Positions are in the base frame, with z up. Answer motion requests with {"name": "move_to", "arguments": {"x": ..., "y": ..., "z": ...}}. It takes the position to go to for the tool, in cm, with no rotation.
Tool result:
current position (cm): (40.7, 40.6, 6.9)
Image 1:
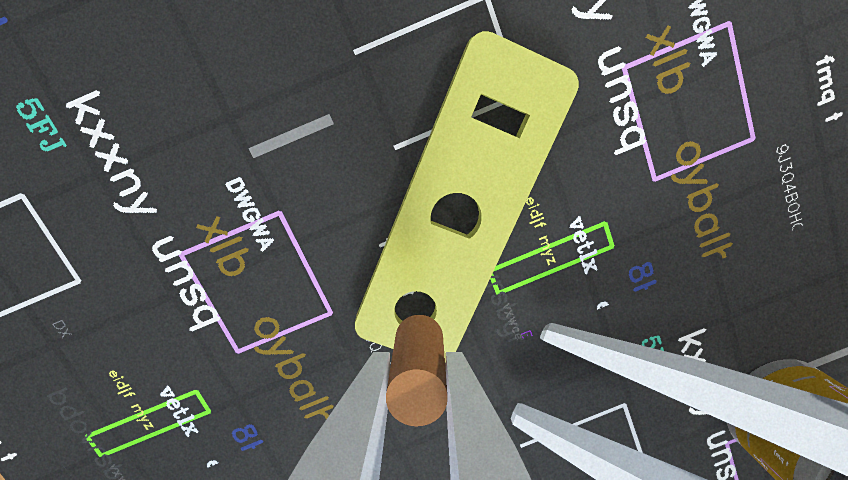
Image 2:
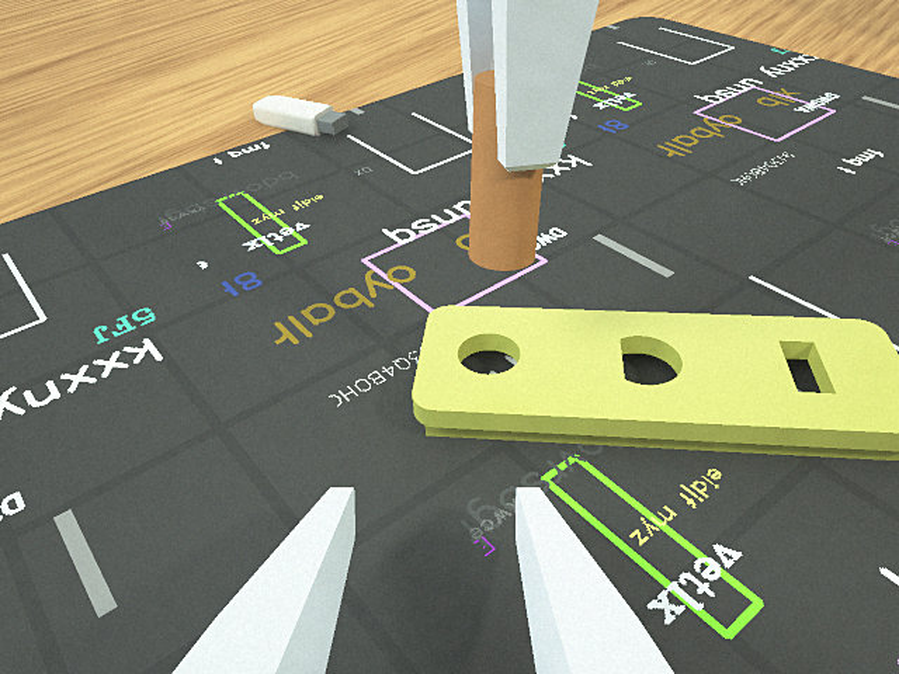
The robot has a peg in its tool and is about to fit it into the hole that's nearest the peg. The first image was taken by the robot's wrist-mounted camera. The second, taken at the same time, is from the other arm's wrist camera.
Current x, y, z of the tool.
(40.7, 40.6, 6.9)
